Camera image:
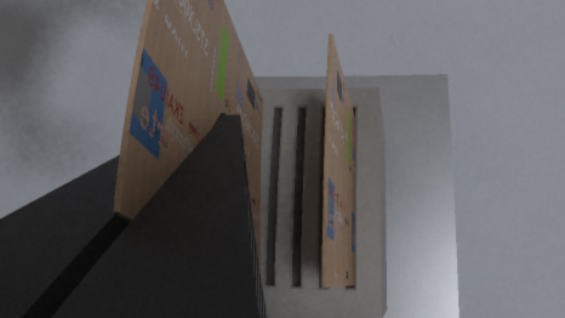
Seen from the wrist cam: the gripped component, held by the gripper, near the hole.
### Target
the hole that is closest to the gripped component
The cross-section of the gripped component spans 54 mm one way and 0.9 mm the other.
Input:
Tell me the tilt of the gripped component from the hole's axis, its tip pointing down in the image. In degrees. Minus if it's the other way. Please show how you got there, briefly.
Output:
Tip at [259, 185]
50 mm back along its center line: [211, 118]
If it were straight, that would be at [194, 136]
The difference has a component of 19.3 px up in the image
At about 4.94 px/mm, that's 19.3 / 4.94 = 3.9 mm
Its back end leans asin(3.9 / 50) = 4° that way, so its tip points down in the image
Answer: +4

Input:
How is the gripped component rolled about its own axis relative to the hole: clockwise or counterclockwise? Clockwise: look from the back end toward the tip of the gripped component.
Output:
counterclockwise

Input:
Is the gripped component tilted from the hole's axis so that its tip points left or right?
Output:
left

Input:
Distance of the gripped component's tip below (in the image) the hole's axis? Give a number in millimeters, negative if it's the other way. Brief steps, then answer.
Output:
Tip at [259, 185], hole at [272, 193]
Gap along the axis ≈ 11.2 mm
Pushed straight in, it lands at [268, 192]
Its miss has a component of 1.1 px up in the image
Scale that way ≈ 3.24 px/mm
Offset = 1.1 / 3.24 = 0.3 mm
Answer: -0.3
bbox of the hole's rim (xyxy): [265, 106, 281, 285]
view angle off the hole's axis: 17°
